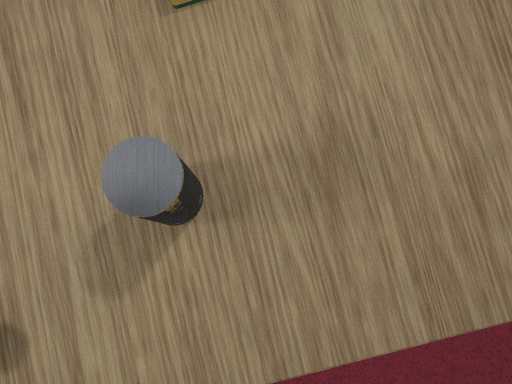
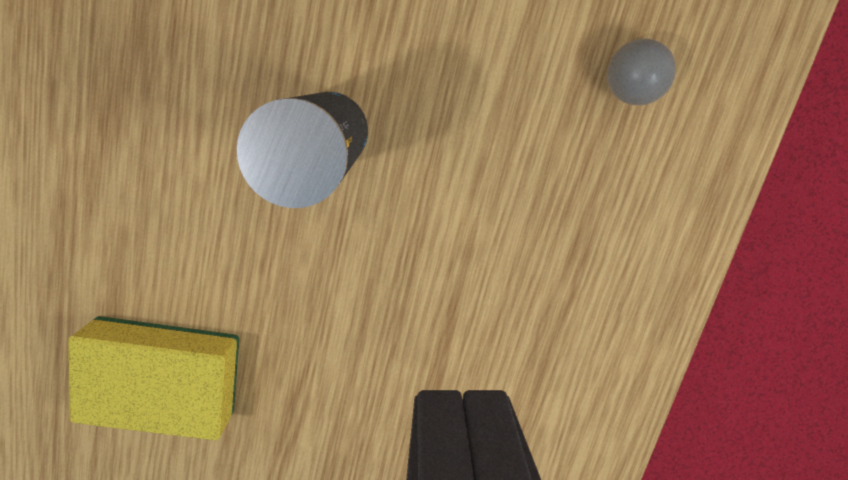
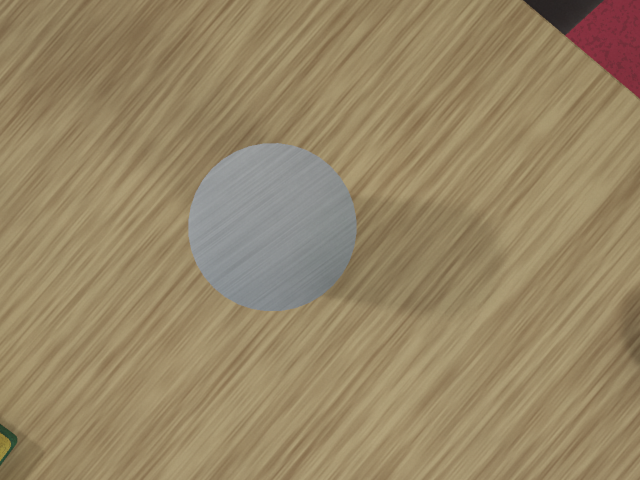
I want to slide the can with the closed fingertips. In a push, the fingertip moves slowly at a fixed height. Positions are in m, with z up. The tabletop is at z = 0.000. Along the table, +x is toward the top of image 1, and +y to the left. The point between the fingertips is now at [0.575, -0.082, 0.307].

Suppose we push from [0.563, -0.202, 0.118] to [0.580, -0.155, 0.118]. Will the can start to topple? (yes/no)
yes
